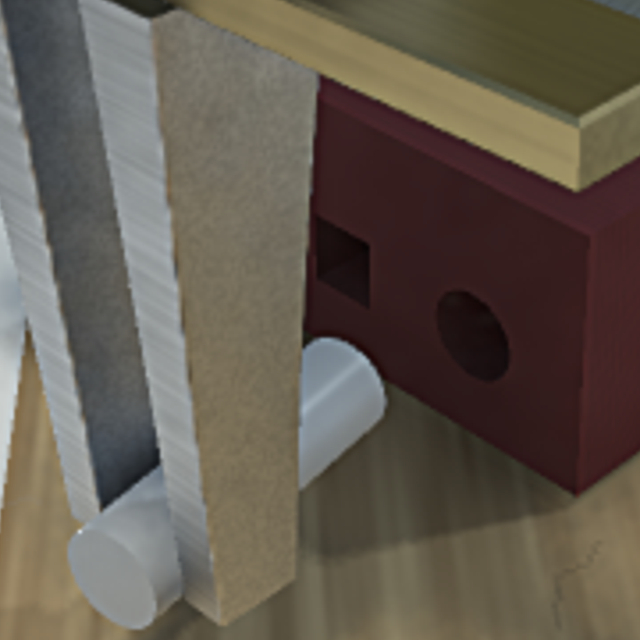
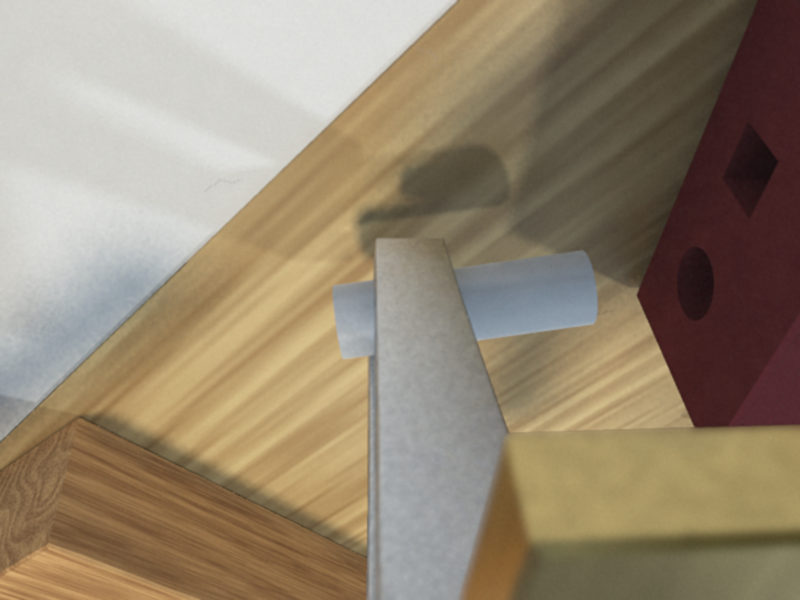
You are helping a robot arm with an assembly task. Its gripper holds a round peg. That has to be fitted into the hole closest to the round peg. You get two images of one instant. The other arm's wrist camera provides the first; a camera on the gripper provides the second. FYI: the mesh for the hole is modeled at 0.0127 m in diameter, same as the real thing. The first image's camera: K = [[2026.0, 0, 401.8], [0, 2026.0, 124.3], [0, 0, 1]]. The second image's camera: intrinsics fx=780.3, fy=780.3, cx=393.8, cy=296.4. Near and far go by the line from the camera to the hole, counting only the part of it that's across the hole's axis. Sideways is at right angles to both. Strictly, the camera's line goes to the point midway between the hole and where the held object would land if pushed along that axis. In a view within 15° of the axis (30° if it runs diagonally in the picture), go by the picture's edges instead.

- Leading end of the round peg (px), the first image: (343, 383)
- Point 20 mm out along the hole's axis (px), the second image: (581, 284)
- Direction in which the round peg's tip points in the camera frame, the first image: [0.57, -0.41, 0.71]
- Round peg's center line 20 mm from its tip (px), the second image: (465, 304)
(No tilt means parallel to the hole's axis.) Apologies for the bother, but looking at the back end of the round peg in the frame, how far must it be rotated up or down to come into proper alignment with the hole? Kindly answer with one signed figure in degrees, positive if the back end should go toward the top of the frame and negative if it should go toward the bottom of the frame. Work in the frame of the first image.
+6.9°
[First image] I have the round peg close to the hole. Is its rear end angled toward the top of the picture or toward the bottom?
Bottom
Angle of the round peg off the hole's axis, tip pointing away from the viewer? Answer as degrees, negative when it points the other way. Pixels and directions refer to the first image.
+7.3
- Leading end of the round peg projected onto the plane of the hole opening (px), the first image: (461, 311)
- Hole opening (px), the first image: (472, 336)
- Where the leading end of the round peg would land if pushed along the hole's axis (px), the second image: (704, 286)
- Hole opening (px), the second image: (694, 283)
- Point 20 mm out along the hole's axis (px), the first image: (357, 407)
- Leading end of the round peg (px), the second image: (586, 287)
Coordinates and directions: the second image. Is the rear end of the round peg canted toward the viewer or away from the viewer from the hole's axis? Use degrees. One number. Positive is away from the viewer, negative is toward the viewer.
+6.6
